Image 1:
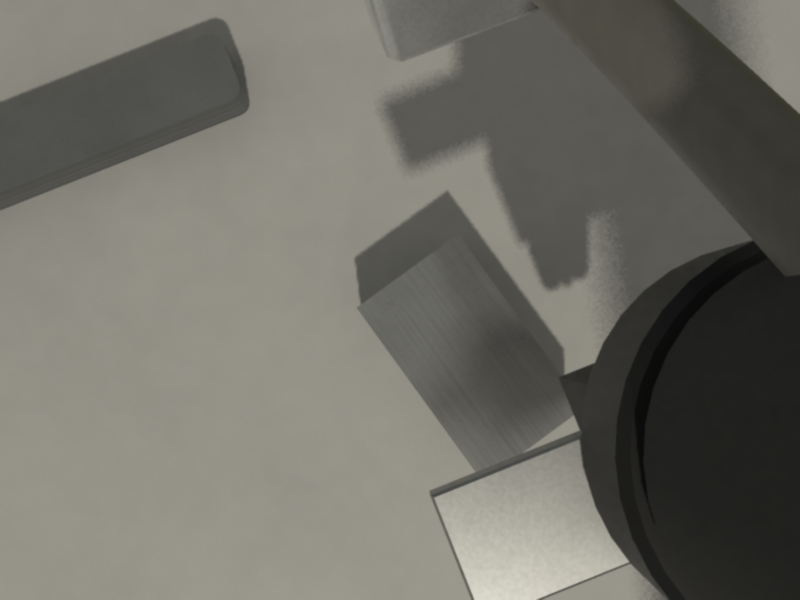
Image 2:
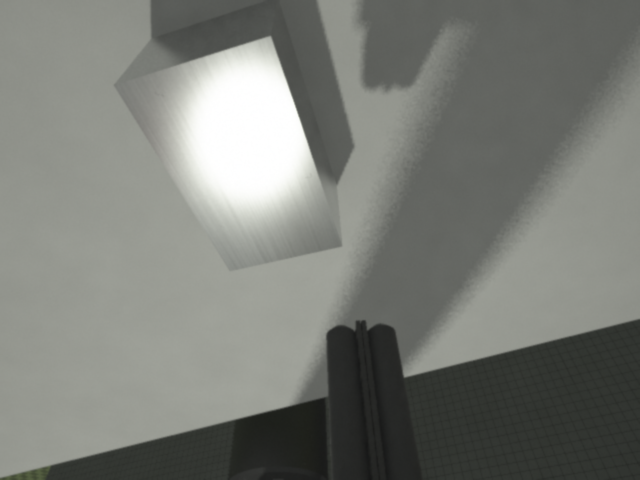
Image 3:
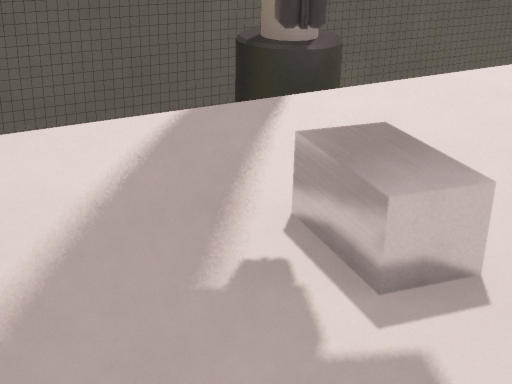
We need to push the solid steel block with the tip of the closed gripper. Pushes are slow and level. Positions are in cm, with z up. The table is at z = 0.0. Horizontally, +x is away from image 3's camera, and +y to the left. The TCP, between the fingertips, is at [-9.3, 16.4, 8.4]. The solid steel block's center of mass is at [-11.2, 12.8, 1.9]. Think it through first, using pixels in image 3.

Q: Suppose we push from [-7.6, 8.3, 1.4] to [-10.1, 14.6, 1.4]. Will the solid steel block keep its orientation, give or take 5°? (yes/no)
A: Center of mass: [382, 198]
Path: [469, 179] to [334, 198]
Looking along the push, its line passes 1.7 cm right of the center of mass.
Pushing on the right turns it counterclockwise.
Answer: no
